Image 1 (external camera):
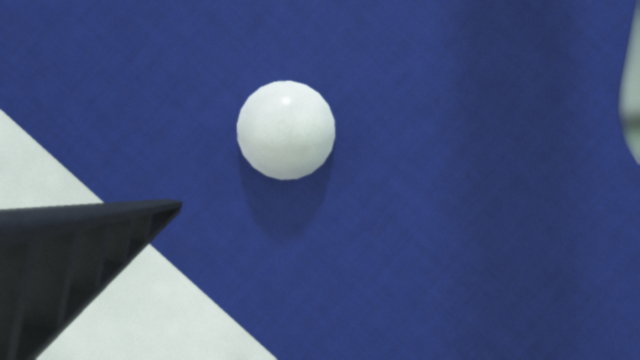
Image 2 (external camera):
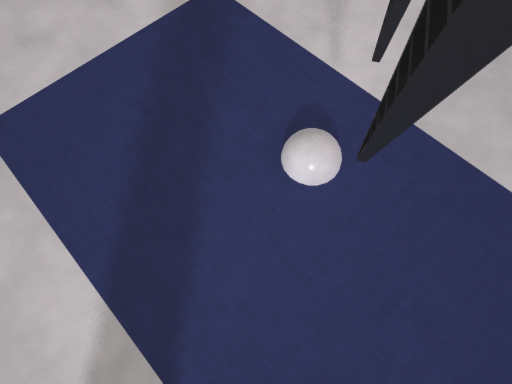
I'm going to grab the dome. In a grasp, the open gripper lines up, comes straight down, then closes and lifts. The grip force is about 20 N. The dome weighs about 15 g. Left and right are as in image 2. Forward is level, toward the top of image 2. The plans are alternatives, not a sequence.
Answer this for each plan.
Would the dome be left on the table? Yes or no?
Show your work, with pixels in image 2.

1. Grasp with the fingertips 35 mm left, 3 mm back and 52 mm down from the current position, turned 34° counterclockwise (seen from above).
Open fingertips: [280, 120] and [317, 198]
Their height above the table: 15 mm
Way in: clear.
The fingers overlap it by 5 mm from their tips.
They meet a corner or a slope.
That's too steep for friction to hold.
Answer: Yes

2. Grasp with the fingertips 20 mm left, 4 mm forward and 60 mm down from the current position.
Open fingertips: [306, 195] and [323, 119]
Their height above the table: 7 mm
Way in: clear.
The fingers overlap it by 16 mm from their tips.
Width at the pads: 42 mm
Once gripped, the pads press on it about 20° from head-on.
Weight: about 15 g
Center of mass: [312, 152], 3 mm horizontally from the middle of where it's gripped
The pads can hold that.
Answer: No
